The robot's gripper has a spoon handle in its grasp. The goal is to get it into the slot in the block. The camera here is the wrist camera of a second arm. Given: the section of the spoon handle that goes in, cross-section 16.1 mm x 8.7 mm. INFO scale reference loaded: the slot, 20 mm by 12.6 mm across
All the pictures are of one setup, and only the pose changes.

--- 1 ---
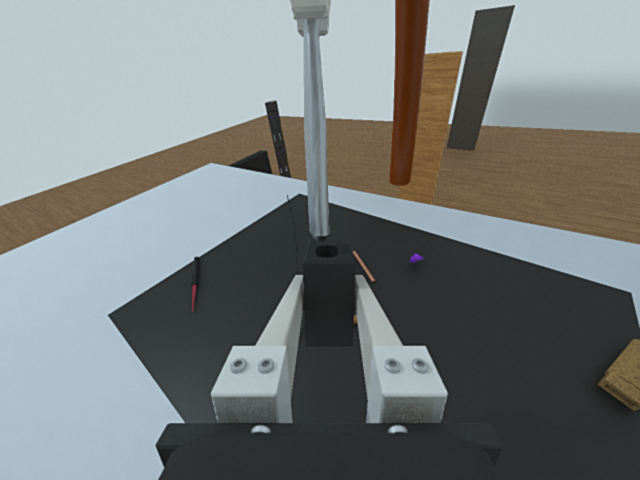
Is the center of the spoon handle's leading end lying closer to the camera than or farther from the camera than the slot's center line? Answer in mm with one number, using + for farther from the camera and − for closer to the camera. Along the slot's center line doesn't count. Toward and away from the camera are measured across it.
2.3
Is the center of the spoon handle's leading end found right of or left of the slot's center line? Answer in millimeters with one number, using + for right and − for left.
-4.0
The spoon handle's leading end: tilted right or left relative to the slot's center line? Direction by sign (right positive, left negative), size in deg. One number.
2
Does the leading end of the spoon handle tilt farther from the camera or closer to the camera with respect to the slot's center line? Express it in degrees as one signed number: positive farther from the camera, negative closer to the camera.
0
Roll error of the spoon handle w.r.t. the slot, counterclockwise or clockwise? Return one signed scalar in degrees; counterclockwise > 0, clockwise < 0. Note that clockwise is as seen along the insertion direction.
20
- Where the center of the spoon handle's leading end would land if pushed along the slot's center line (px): x=319, y=249

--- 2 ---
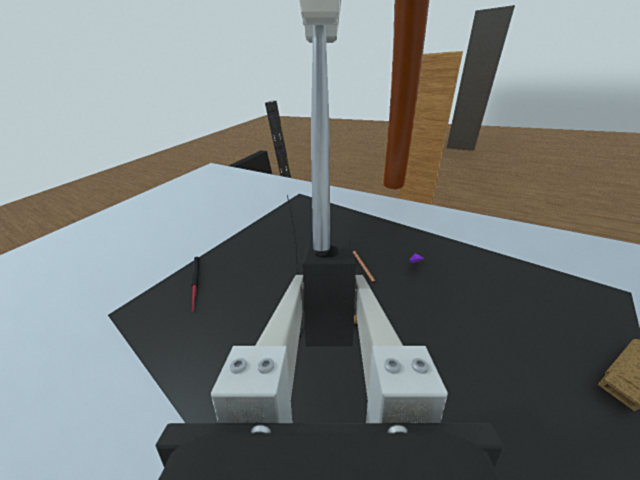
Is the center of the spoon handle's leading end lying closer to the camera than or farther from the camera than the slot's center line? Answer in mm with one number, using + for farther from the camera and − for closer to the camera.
-4.7
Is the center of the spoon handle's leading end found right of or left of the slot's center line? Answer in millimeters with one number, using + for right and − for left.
-2.8
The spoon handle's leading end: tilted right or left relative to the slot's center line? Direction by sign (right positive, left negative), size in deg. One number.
0
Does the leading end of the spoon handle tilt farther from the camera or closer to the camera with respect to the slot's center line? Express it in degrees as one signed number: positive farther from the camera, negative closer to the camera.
0
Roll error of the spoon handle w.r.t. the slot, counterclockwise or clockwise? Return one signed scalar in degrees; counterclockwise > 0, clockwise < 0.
0
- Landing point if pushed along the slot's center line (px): x=321, y=254

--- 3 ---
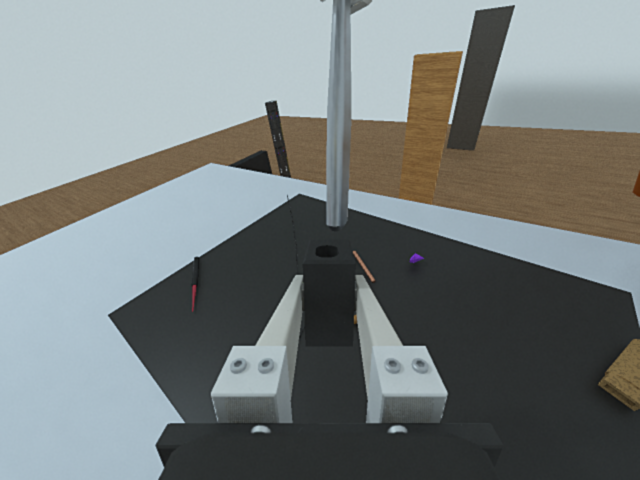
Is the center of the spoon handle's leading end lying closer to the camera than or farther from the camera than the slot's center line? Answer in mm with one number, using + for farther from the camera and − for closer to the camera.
5.1
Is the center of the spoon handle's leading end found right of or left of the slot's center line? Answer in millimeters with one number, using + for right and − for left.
5.7
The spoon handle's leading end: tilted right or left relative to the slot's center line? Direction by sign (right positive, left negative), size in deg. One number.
0
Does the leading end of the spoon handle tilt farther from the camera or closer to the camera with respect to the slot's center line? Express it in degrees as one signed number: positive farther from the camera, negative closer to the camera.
6
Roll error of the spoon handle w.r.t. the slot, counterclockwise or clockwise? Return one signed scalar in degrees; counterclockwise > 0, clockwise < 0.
-26
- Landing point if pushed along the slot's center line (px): x=336, y=248

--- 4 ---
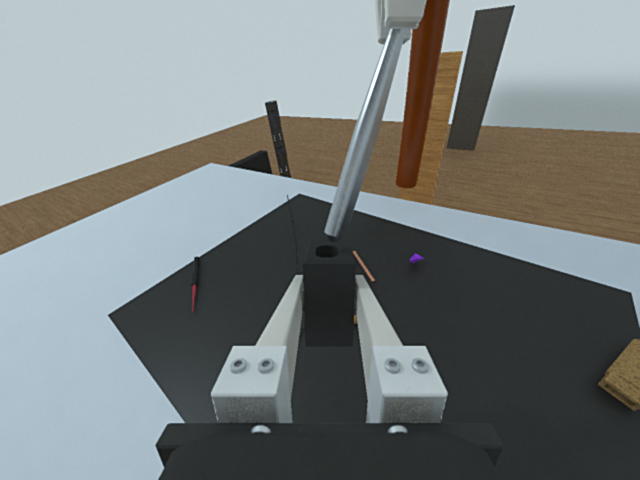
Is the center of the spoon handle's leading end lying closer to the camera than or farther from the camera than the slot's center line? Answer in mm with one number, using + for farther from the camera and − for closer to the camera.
0.3
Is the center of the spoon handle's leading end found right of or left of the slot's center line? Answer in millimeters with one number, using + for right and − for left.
3.6
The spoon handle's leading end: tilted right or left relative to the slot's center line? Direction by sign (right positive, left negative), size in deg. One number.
-16
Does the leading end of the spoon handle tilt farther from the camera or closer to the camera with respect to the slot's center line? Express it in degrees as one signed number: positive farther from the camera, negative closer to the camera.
-1
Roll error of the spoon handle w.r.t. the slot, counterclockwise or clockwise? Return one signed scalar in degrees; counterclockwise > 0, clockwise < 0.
-31
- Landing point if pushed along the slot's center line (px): x=333, y=250

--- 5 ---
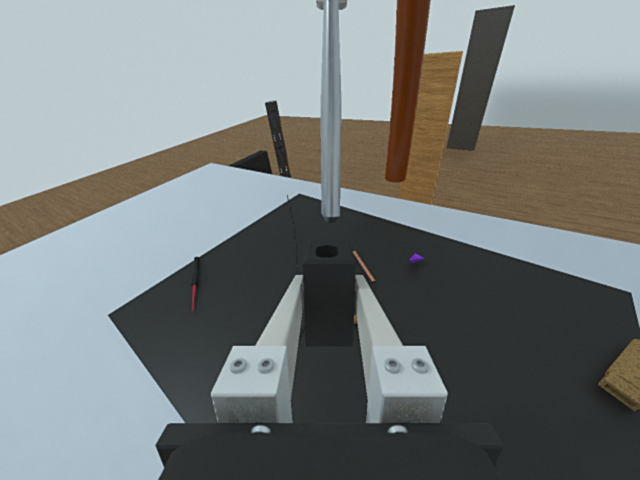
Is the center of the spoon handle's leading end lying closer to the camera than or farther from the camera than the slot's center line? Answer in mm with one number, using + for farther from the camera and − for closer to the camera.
2.3
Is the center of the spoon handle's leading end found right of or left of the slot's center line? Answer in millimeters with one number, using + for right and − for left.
2.0
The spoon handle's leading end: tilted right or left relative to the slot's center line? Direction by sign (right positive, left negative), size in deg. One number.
0
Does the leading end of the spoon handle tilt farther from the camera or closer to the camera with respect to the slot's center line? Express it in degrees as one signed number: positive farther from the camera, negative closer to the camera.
0
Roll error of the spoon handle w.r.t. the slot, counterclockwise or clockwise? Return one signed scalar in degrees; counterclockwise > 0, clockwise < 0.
10
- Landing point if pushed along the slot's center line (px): x=330, y=249

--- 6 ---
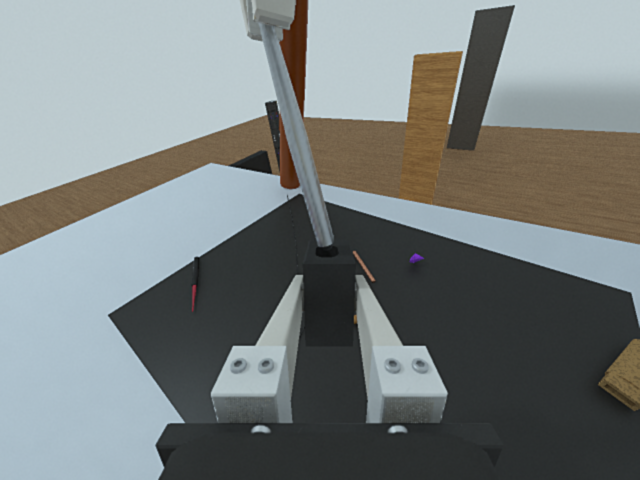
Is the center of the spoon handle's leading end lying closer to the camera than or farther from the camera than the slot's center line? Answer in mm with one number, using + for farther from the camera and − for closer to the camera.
1.2
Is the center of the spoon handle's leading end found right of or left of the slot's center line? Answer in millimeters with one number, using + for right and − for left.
0.4
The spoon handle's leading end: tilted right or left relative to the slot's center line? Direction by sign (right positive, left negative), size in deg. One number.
14
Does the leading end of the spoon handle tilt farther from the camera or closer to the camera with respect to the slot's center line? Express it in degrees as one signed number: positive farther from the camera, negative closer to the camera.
6
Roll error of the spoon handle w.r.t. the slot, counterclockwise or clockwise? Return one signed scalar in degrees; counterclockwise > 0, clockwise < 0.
-1
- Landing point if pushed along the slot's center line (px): x=327, y=250

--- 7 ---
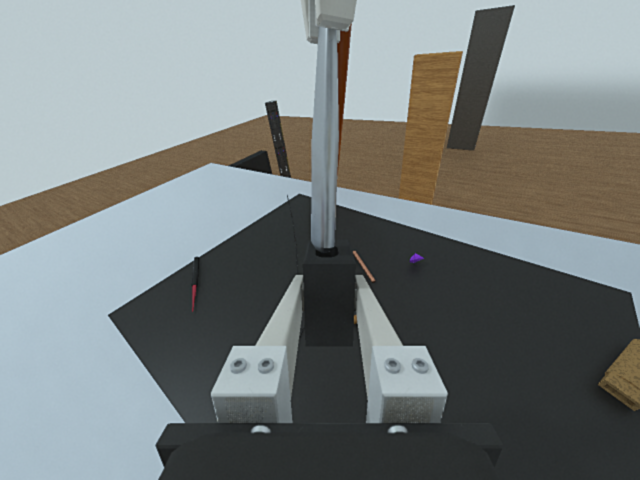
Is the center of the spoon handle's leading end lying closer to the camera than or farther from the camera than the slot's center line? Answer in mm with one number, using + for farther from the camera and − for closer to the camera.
0.0
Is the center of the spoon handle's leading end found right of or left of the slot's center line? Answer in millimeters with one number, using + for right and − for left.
-2.4
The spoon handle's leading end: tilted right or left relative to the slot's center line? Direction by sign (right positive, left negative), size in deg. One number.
-2
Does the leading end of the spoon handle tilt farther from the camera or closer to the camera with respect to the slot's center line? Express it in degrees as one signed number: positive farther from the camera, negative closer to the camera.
2
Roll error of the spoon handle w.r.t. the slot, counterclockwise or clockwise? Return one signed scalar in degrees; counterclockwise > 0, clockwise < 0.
36
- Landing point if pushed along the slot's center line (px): x=322, y=251

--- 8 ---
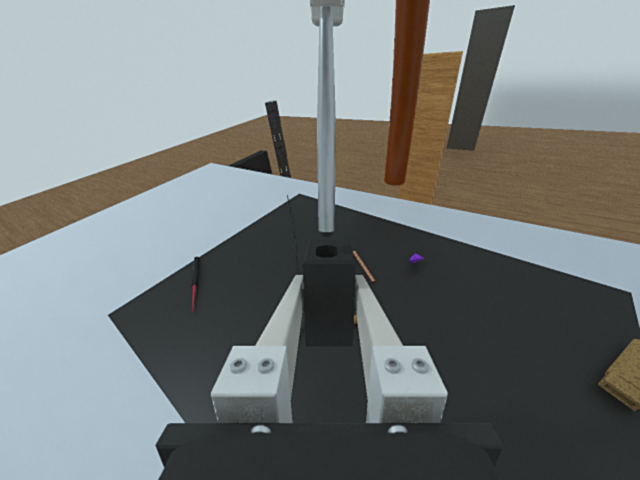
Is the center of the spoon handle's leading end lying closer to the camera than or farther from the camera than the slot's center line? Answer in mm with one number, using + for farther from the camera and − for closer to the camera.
0.0
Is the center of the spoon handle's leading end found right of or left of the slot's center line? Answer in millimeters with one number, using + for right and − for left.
0.0
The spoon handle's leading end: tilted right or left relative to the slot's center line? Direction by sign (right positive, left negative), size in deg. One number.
0
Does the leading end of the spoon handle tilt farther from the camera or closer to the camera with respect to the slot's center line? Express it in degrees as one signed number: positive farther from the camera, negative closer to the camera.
0
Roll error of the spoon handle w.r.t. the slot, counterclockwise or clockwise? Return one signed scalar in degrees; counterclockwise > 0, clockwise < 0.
0
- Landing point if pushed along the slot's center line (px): x=326, y=251
